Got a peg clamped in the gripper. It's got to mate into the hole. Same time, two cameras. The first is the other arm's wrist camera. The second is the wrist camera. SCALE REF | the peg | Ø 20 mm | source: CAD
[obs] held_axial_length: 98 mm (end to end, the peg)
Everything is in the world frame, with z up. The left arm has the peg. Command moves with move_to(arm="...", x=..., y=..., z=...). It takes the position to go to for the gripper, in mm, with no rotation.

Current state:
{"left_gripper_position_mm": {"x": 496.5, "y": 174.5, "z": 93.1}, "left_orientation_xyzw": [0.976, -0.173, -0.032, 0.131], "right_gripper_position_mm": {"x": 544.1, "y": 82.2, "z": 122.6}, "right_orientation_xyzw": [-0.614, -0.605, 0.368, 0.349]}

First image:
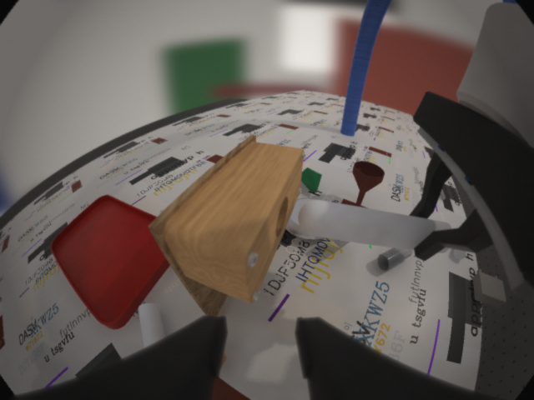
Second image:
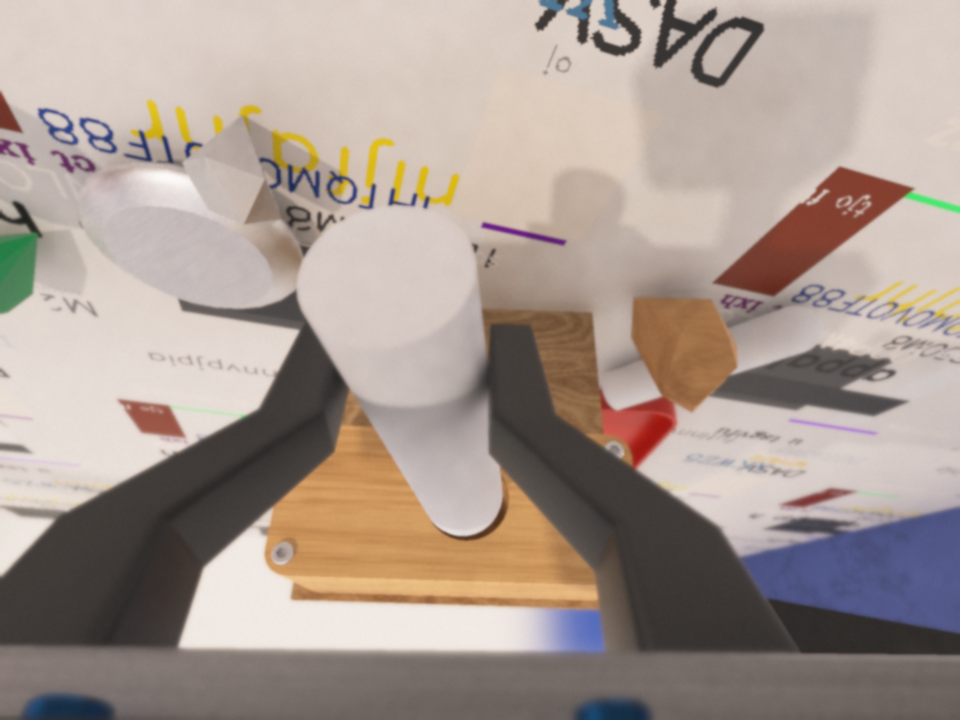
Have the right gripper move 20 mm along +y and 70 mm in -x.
move_to(arm="right", x=474.1, y=102.2, z=122.6)
